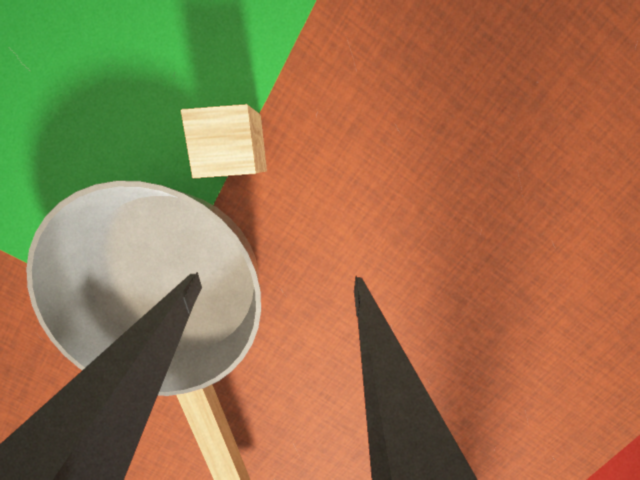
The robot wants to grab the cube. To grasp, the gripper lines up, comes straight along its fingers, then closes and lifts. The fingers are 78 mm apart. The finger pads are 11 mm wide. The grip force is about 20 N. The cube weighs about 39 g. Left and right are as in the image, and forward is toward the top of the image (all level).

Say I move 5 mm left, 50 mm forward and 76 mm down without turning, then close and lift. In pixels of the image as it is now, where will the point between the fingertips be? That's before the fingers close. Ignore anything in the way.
[283, 174]

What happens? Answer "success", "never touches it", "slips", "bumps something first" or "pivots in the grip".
bumps something first

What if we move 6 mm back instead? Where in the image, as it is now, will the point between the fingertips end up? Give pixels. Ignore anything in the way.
[277, 292]

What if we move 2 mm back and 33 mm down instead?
[285, 264]

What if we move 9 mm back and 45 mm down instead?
[287, 268]

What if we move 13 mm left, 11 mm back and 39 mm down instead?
[266, 274]

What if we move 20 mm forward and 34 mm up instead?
[262, 266]

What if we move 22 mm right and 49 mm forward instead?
[320, 184]

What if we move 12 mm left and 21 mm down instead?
[261, 267]

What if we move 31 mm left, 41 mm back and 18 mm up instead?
[211, 375]
